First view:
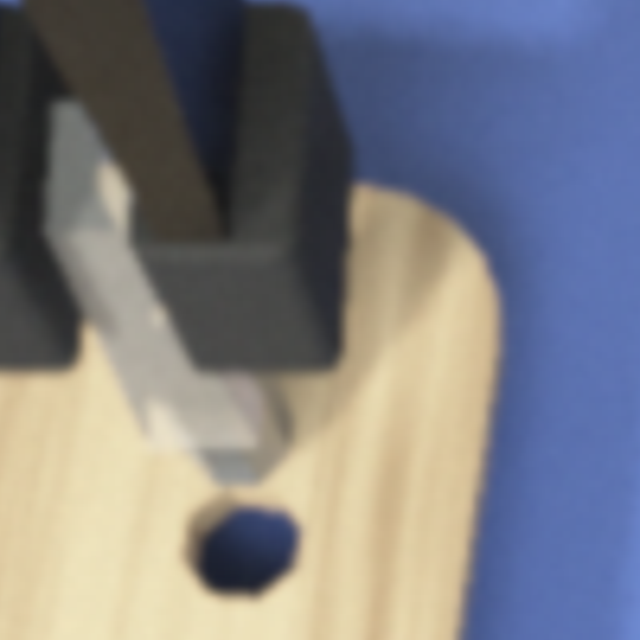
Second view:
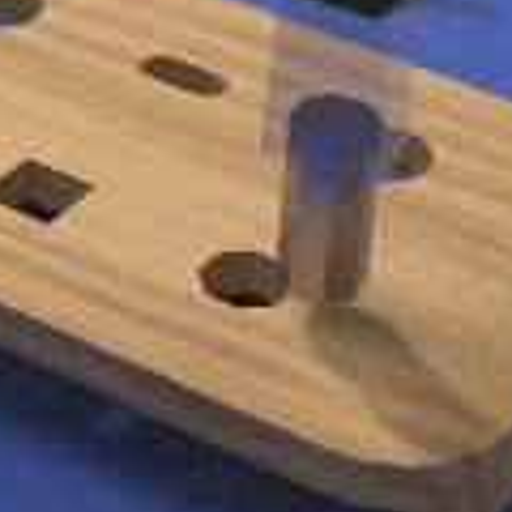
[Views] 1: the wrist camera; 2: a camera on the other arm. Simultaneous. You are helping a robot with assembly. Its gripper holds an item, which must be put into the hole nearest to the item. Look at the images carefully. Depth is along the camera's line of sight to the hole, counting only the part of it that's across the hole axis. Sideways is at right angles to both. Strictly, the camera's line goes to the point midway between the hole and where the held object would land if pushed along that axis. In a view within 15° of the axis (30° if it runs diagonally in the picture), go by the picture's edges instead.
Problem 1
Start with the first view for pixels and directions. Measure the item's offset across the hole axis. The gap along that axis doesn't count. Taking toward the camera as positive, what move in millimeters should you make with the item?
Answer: 5.8 mm

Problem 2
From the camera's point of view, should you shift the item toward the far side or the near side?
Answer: The near side

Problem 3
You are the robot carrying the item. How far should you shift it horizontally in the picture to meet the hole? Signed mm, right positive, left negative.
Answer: -3.5 mm
